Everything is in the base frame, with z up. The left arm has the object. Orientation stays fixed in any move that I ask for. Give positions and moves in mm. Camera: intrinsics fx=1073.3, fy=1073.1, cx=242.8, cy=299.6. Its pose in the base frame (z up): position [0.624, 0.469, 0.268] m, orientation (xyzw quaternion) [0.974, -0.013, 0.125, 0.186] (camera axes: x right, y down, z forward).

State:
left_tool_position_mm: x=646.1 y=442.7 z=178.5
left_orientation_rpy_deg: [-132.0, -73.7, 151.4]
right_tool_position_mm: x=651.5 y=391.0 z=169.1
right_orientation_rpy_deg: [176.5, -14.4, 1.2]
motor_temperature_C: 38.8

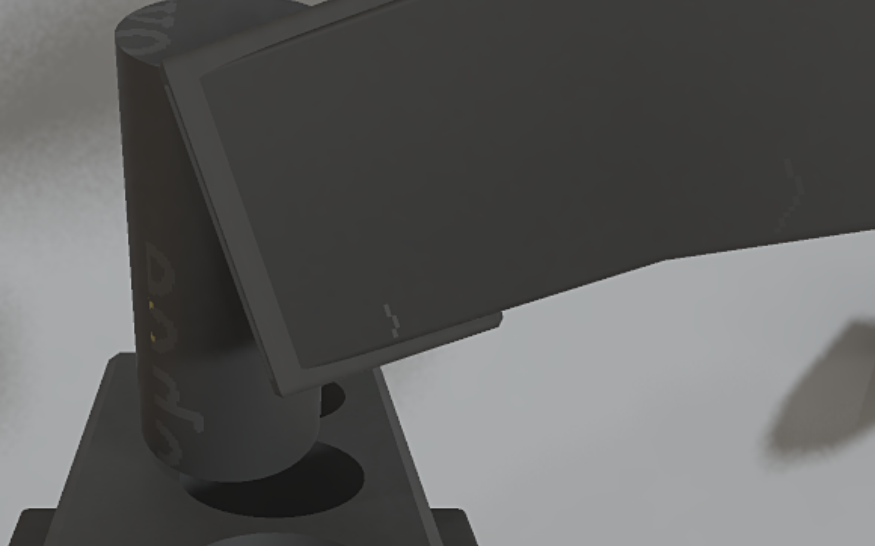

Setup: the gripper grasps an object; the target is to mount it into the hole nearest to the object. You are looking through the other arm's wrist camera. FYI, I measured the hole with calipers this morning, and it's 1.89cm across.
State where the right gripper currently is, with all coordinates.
x=651.5 y=391.0 z=169.1

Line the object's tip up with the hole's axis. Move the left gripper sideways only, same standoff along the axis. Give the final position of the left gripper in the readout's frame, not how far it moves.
x=649.5 y=443.0 z=182.4

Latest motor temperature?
38.8 C

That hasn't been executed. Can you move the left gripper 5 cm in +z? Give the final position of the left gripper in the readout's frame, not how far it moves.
x=646.1 y=442.7 z=228.5
